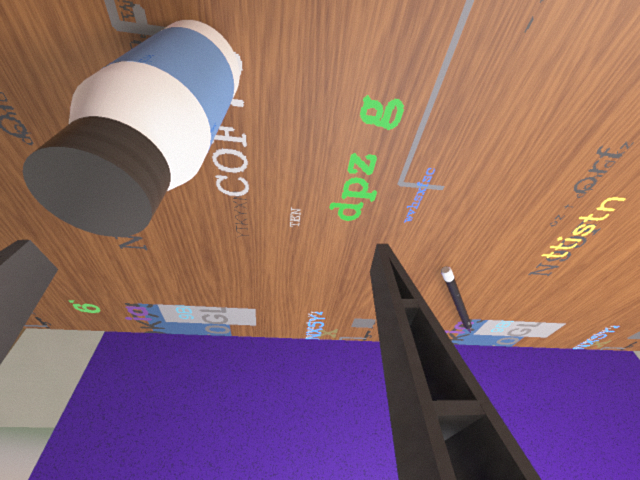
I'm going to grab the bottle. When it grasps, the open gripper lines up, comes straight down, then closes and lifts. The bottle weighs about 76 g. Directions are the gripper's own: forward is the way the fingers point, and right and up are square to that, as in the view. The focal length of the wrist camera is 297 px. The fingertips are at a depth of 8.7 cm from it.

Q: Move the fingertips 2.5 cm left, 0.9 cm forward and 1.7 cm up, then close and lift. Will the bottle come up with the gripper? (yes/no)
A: yes

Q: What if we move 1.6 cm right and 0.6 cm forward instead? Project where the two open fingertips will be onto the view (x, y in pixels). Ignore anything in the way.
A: [114, 240] and [421, 243]
